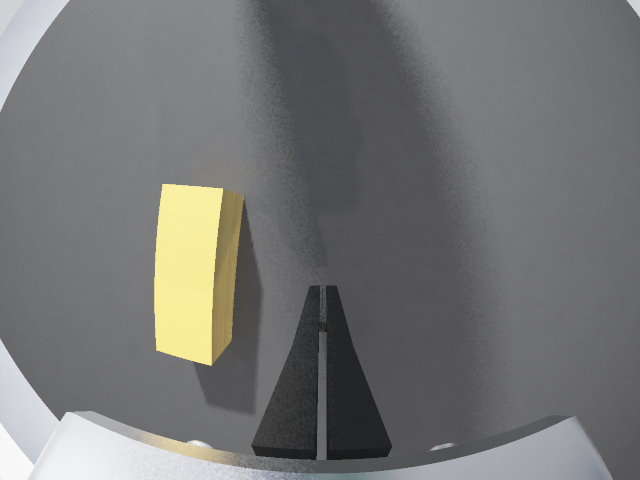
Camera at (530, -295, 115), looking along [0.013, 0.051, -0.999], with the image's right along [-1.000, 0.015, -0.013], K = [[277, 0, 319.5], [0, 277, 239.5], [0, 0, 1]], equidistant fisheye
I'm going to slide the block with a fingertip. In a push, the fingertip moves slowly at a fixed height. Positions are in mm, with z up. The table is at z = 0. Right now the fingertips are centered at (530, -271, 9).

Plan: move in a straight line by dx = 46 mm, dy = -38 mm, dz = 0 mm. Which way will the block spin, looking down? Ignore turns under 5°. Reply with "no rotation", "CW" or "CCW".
CCW

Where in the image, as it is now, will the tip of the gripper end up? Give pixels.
(208, 196)

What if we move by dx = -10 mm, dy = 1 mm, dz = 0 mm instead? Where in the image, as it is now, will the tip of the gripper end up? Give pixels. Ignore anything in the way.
(349, 290)

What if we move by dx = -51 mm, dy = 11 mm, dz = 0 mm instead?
(444, 310)

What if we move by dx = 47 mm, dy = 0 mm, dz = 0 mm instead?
(210, 288)

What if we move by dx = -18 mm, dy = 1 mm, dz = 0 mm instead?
(367, 291)

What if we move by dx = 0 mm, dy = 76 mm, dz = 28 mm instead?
(325, 479)
